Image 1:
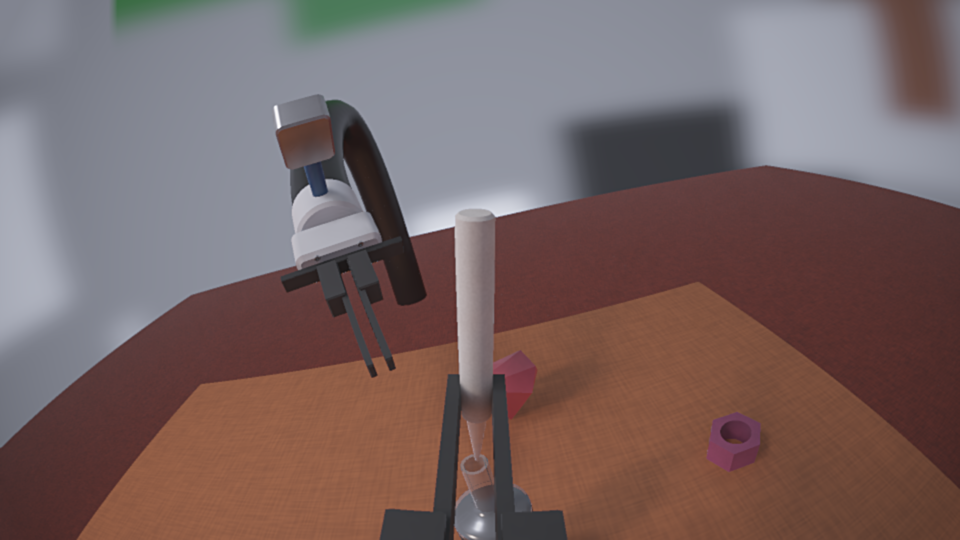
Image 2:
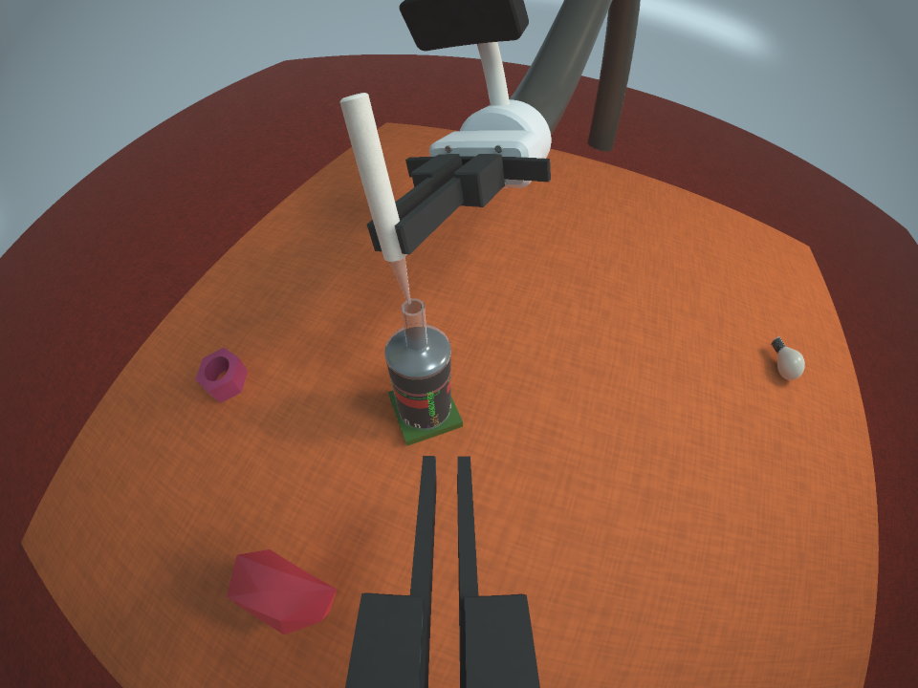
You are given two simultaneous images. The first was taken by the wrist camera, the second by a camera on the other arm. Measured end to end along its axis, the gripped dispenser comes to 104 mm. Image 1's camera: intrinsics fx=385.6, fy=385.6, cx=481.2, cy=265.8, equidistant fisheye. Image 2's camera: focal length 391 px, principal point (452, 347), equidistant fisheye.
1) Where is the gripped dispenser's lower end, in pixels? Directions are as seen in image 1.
(477, 459)
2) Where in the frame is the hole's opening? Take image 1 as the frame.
(474, 463)
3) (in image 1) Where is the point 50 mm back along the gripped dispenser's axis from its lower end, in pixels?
(476, 368)
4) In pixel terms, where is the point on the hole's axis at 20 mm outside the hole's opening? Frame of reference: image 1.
(462, 431)
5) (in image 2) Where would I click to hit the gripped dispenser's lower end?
(409, 303)
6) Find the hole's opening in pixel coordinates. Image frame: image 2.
(412, 307)
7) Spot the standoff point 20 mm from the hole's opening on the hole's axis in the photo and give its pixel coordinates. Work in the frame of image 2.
(409, 278)
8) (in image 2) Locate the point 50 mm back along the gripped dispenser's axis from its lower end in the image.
(384, 214)
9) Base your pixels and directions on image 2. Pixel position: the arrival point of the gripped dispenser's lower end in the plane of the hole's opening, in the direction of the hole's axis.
(409, 306)
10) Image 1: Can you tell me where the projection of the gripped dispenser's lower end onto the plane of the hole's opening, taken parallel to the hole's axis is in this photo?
(478, 463)
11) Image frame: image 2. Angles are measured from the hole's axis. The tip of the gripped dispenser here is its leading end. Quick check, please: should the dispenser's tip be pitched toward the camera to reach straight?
No
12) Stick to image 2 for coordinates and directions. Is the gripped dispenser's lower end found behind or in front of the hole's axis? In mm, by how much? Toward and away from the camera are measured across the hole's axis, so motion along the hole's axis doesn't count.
Behind, 1 mm
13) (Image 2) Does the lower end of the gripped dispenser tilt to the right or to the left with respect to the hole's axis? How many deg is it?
Right, 8°
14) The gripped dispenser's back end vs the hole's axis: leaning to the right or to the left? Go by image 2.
Left
